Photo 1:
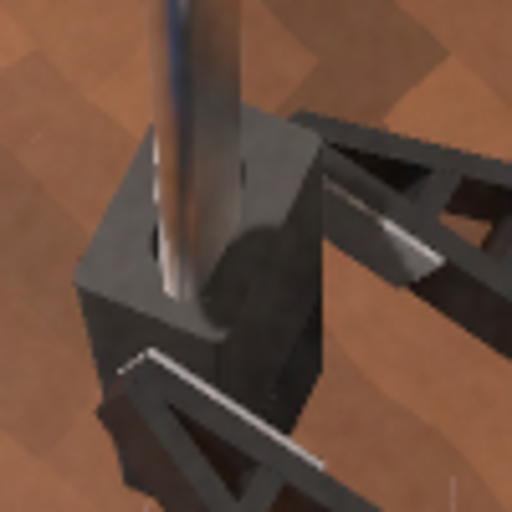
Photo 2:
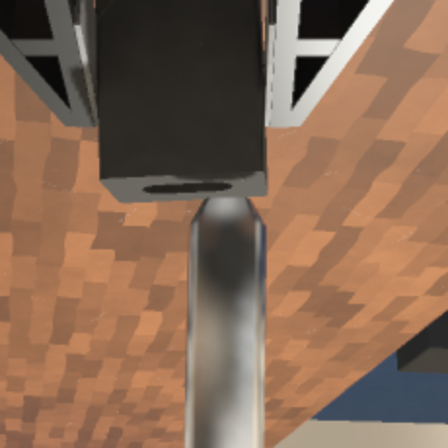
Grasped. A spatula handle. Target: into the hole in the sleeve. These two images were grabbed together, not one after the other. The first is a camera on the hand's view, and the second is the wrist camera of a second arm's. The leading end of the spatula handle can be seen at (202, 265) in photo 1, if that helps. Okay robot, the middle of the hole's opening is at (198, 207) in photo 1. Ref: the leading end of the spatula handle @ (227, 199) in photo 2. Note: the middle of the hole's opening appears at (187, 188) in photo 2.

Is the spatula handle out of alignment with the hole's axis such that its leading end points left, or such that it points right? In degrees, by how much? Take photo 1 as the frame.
2 degrees left
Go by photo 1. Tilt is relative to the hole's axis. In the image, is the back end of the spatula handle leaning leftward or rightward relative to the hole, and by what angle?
Rightward, 2°
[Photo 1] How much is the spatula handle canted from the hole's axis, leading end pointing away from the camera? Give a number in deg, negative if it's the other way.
-2
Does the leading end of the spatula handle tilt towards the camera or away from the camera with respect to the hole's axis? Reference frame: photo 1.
Towards
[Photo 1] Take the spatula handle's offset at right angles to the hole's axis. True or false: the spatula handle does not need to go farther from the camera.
False
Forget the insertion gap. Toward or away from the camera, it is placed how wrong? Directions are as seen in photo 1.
Too much toward the camera
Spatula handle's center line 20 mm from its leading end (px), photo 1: (199, 165)
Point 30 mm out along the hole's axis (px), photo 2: (193, 390)
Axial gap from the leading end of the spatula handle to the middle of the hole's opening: 3 mm
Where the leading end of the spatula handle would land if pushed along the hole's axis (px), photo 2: (227, 180)
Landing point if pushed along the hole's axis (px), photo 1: (203, 277)
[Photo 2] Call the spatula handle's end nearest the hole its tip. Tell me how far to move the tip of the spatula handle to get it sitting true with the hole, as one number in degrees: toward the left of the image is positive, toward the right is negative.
3°
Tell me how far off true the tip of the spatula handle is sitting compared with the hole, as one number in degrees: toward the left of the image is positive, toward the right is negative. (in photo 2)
-3°
